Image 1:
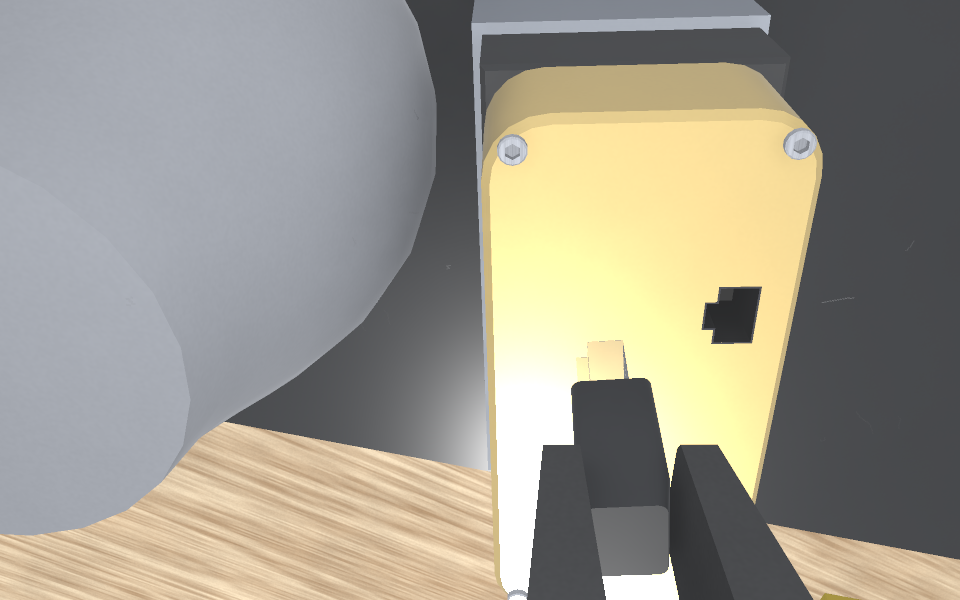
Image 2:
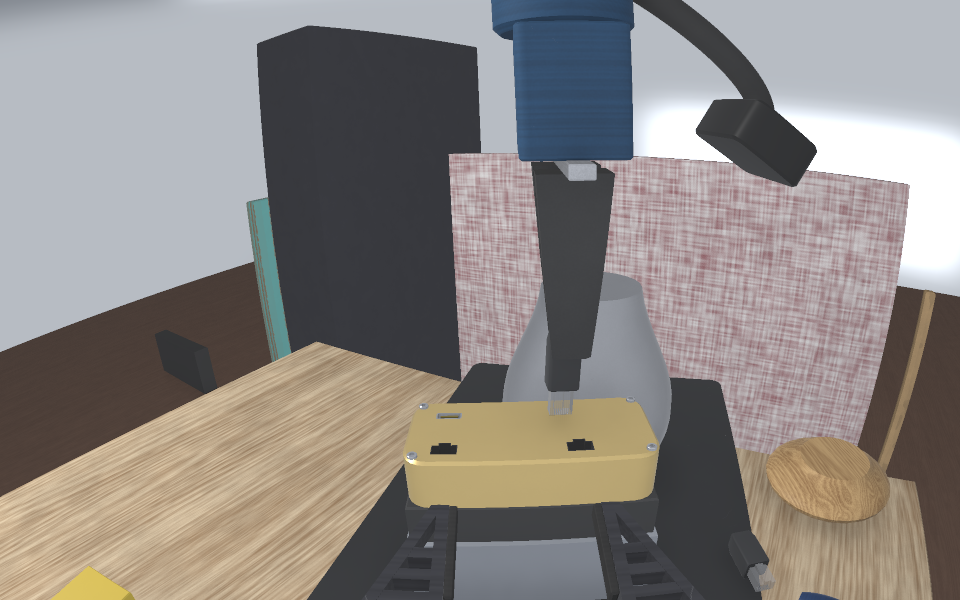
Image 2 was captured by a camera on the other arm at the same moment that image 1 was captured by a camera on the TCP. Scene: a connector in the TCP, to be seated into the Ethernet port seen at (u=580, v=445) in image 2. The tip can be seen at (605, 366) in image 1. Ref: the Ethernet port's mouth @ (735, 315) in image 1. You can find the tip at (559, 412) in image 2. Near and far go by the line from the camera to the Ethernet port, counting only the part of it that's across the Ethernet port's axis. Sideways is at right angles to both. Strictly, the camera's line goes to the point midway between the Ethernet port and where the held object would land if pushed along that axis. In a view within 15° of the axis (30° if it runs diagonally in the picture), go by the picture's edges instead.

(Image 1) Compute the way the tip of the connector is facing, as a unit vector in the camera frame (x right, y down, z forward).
[0.06, -0.50, 0.87]
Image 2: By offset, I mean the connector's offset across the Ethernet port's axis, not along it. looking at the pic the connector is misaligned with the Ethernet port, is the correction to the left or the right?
to the right
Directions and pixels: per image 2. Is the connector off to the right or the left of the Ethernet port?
It's off to the left.
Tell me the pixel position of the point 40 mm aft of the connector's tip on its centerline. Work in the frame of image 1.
(624, 519)
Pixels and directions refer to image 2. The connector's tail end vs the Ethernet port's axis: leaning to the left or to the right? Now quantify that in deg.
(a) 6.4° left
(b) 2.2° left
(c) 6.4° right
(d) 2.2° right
d
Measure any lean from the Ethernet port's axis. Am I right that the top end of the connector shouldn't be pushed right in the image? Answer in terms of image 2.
Yes
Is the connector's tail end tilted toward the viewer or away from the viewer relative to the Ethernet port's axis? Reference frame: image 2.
Away
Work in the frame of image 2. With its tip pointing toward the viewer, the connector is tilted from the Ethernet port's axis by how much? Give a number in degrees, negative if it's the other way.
2.5
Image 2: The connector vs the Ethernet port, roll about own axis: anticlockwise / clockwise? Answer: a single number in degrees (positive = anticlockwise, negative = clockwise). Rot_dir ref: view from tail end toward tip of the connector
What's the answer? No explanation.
4.9
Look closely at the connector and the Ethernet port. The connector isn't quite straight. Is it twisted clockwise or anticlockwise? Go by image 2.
anticlockwise
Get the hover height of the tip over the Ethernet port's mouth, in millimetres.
5.0 mm
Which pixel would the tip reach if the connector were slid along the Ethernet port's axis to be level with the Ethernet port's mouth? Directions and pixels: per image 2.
(559, 420)
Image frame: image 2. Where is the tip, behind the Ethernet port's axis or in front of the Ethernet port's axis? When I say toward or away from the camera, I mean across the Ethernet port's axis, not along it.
Behind
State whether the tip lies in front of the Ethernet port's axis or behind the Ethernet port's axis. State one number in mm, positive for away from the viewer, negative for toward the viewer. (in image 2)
23.1
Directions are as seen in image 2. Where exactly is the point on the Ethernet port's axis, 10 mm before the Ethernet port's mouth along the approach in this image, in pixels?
(581, 428)
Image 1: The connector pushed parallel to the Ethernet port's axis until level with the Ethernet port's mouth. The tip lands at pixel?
(603, 350)
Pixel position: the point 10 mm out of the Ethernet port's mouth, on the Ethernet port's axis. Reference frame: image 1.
(749, 346)
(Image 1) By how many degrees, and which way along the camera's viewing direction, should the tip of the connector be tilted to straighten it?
3.0° toward the camera
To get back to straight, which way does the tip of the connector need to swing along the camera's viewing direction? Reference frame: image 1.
Toward the camera
